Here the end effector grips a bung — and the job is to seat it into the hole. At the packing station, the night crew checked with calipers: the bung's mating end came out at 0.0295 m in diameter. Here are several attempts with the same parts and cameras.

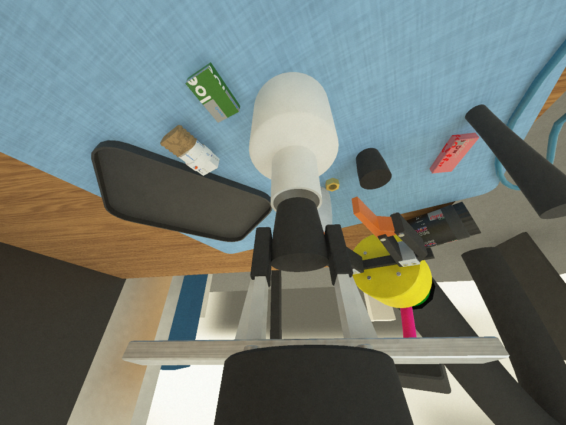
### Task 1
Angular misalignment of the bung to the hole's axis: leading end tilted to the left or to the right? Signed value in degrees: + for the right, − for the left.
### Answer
0
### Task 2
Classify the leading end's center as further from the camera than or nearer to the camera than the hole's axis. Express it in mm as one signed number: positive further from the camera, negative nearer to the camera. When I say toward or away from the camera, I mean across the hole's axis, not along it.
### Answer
0
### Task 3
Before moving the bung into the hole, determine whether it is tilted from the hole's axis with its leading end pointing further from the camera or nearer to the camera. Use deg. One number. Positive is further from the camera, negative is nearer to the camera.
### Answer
0

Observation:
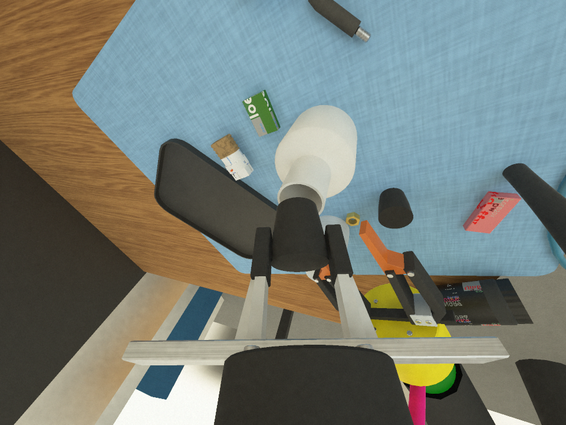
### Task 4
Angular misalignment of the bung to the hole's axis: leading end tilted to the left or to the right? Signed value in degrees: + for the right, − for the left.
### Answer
-19
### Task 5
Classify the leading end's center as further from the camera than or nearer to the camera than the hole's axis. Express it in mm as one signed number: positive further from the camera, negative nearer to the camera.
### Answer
-4
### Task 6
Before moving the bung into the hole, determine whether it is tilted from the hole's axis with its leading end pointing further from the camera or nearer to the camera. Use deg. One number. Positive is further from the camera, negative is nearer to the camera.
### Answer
-10

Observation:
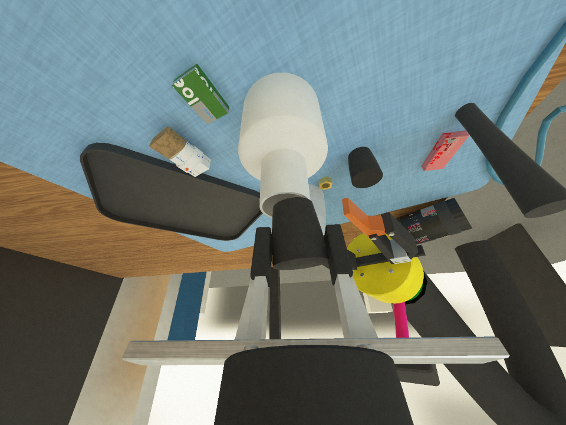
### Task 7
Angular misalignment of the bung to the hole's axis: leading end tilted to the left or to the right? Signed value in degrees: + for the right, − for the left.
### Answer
-4
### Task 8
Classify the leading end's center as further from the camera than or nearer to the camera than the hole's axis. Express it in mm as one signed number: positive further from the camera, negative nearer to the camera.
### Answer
-4
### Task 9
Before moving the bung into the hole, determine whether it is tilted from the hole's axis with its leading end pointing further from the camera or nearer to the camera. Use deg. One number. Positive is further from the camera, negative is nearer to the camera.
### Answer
-6

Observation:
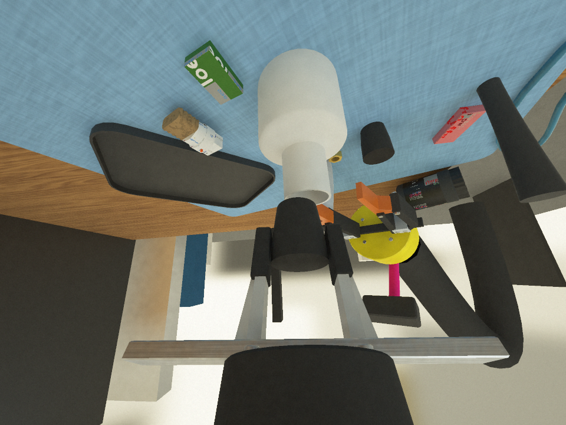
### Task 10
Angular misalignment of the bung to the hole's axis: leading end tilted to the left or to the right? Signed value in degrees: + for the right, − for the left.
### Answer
0
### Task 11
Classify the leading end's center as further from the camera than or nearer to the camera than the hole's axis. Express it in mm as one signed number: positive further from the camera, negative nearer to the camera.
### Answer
-13
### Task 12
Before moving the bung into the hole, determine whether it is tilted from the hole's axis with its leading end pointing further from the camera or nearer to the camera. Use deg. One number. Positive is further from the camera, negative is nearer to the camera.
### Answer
15

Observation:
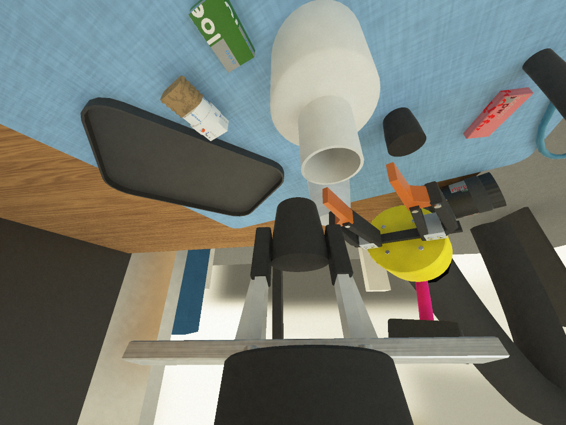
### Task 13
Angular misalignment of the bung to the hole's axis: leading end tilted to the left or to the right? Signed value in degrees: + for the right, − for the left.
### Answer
-1
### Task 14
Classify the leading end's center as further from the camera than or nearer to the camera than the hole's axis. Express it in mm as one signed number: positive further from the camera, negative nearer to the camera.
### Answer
22
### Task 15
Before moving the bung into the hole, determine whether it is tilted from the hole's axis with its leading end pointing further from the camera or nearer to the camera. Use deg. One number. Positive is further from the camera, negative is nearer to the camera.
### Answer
7

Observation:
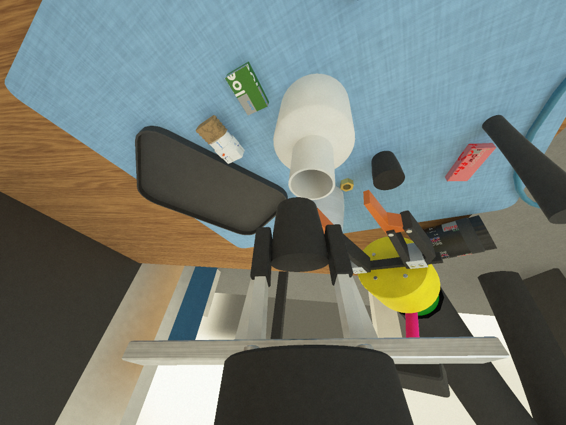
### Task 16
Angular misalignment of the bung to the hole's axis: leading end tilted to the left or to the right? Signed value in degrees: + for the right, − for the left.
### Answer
-7
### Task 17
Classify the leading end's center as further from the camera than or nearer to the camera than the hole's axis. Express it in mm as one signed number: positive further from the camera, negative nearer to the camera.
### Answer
-4
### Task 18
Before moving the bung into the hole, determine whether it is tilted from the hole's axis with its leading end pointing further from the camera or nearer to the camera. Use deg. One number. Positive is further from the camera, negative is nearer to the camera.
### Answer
-3

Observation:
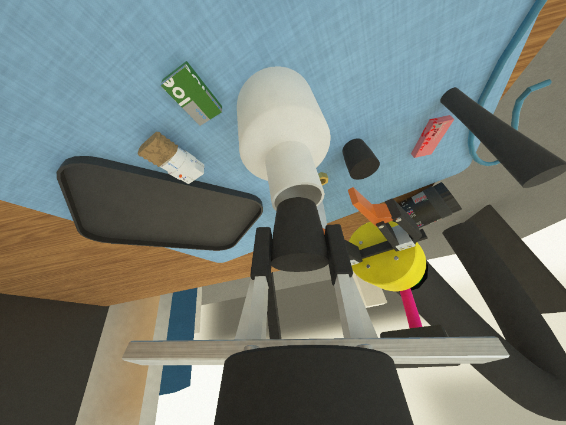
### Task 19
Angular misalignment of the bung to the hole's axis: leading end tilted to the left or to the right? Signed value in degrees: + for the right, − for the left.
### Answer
8
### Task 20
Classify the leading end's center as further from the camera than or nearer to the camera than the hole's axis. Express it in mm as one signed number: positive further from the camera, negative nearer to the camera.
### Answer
4

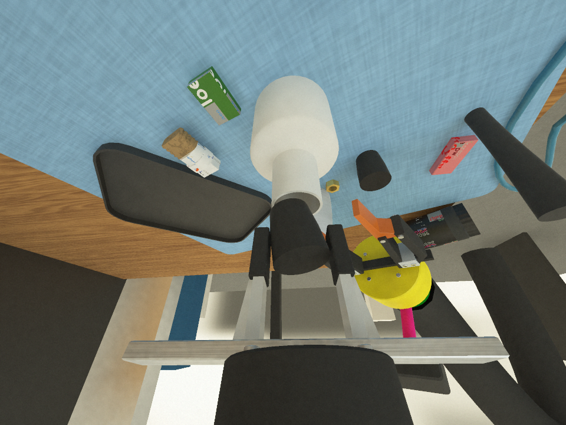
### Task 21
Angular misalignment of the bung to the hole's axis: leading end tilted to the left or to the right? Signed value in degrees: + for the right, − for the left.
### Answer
-10
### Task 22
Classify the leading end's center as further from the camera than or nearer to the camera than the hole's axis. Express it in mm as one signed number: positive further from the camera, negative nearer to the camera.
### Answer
0
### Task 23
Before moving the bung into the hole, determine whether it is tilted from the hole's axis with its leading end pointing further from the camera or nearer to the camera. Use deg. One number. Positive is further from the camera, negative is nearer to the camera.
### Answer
8
